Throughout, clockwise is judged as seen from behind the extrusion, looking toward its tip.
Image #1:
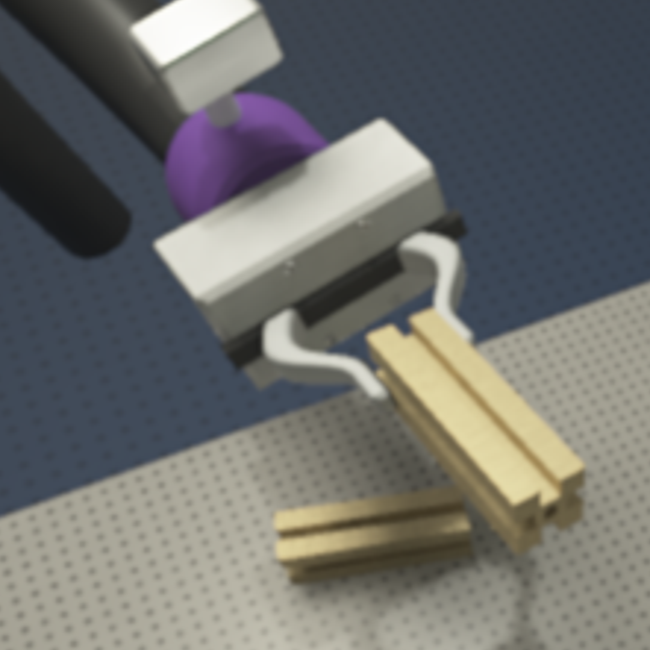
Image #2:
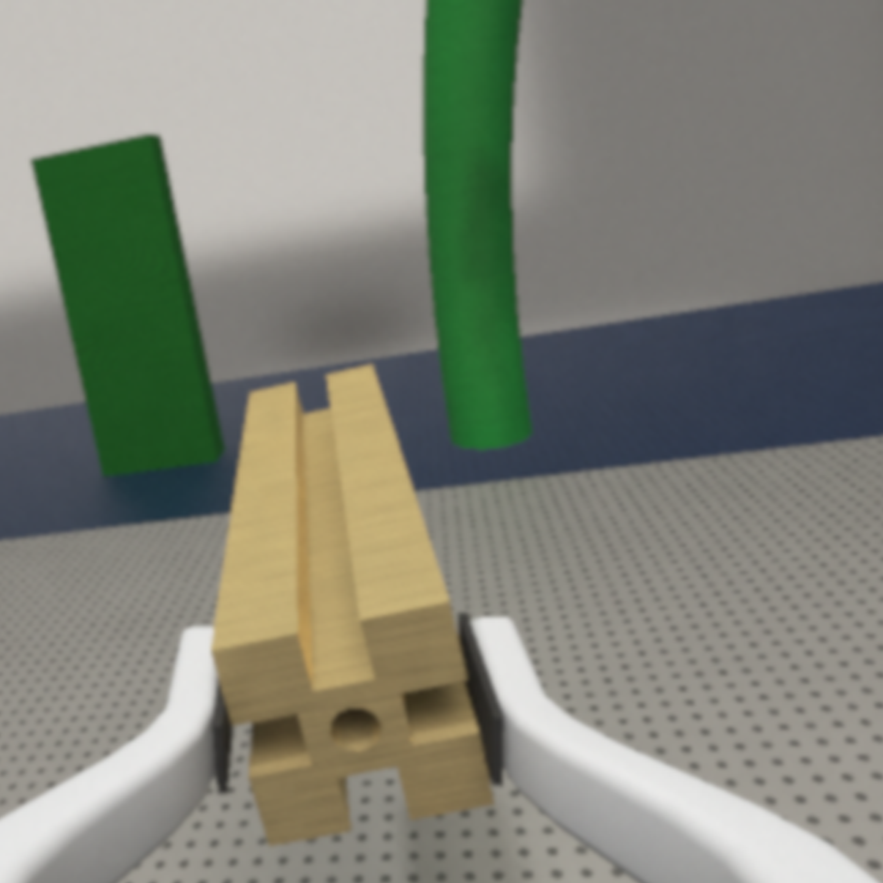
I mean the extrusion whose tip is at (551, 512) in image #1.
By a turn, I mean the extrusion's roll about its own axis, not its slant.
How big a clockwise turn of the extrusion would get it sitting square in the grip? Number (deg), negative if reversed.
+11
